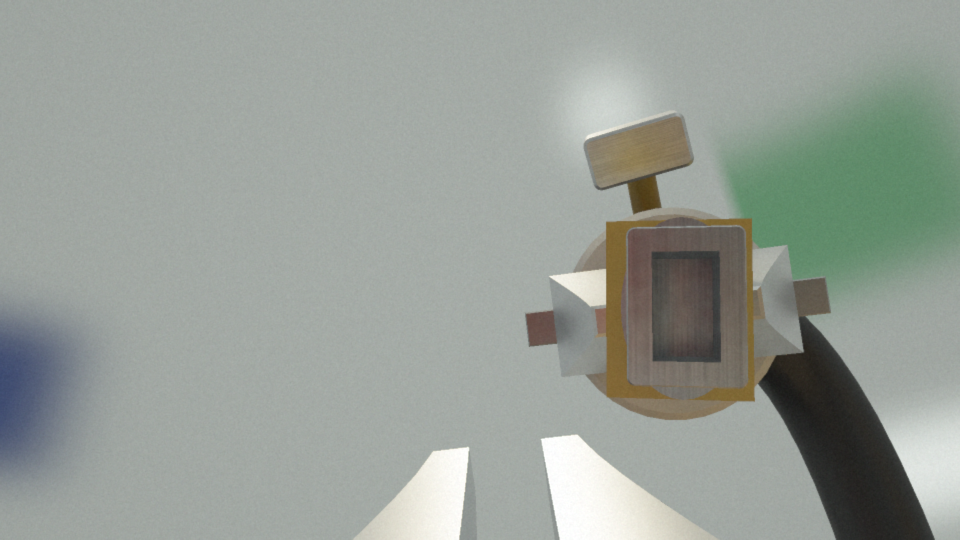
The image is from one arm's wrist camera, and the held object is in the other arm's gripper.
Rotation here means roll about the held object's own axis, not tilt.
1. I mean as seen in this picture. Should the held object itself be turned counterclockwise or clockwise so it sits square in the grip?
Counterclockwise
